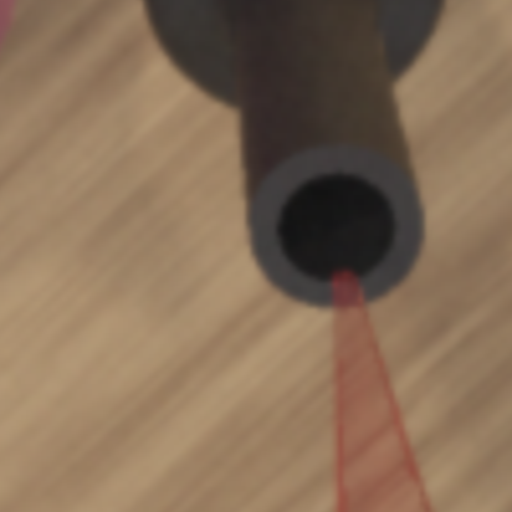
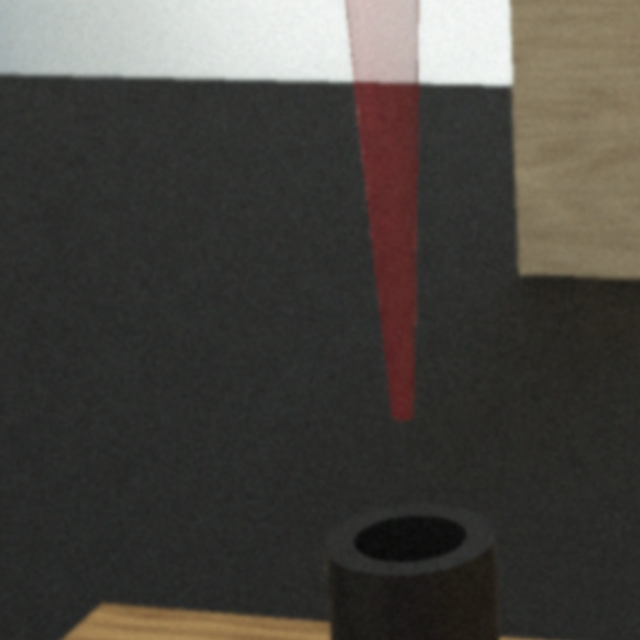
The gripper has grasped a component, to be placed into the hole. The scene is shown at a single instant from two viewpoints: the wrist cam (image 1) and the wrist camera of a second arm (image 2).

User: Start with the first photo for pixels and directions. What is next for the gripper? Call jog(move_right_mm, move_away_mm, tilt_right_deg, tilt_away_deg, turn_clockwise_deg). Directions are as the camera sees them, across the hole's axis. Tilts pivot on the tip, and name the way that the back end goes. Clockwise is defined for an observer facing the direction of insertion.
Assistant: jog(0.0, 0.1, 0, 0, 0)
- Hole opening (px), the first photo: (336, 228)
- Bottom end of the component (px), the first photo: (345, 281)
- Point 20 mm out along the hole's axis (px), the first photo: (354, 337)
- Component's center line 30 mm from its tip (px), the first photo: (376, 473)
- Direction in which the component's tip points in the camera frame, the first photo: [0.00, -0.31, 0.95]
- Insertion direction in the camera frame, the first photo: [0.00, -0.30, 0.95]
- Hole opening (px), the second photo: (410, 538)
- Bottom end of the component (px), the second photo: (403, 416)
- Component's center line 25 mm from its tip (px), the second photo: (387, 108)
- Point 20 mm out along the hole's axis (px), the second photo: (397, 301)
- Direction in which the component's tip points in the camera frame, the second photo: [0.02, 0.97, 0.22]
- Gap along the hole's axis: 10.4 mm
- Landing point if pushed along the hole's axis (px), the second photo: (409, 538)
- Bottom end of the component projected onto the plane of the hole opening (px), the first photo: (336, 226)
